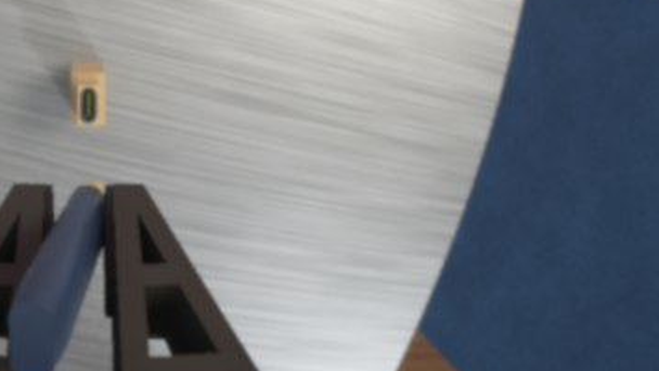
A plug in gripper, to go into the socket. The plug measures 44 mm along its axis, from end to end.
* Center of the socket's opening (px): [88, 105]
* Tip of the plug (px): [94, 203]
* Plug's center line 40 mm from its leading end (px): [39, 325]
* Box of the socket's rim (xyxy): [82, 89, 94, 120]
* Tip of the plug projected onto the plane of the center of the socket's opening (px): [88, 106]
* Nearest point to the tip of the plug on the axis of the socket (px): [94, 202]
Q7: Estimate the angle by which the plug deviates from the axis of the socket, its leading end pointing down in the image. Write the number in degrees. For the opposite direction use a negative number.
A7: 1
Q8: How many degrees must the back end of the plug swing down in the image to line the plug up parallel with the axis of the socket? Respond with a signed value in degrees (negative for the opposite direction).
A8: 1
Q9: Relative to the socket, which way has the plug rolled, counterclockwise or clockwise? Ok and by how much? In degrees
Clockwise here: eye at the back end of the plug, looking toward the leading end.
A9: 0°
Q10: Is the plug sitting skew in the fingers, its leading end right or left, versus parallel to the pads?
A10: Right
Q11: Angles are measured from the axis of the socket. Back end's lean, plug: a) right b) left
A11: b
